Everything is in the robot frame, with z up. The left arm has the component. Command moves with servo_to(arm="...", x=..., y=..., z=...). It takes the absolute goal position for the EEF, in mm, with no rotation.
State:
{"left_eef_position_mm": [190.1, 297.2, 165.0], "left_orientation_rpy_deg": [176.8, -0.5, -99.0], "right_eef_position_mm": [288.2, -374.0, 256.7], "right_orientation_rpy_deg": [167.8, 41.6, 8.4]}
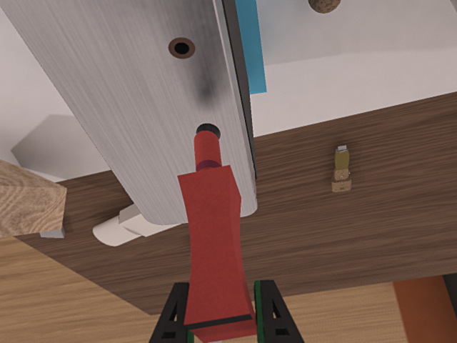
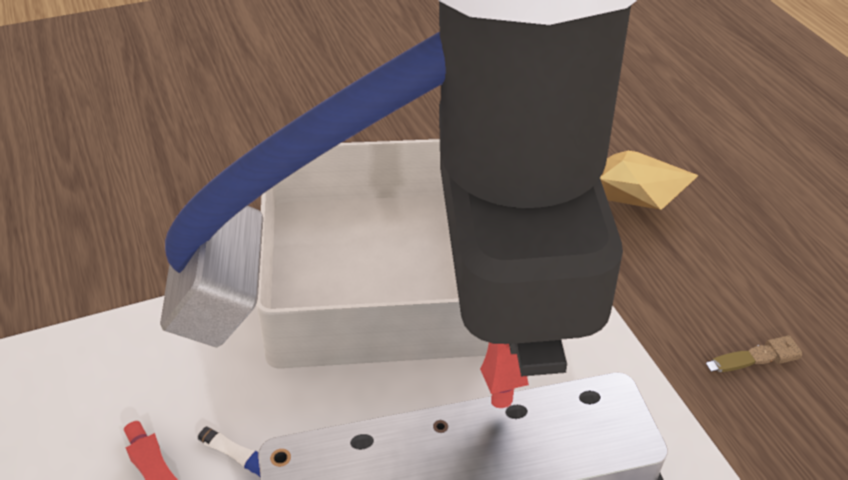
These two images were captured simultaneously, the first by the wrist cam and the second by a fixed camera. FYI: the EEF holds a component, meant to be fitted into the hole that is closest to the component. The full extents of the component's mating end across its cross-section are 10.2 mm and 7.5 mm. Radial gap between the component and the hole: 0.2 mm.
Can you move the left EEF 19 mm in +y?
servo_to(arm="left", x=190.1, y=316.2, z=165.0)

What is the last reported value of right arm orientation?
[167.8, 41.6, 8.4]

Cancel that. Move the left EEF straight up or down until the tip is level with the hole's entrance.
servo_to(arm="left", x=190.1, y=297.2, z=156.0)
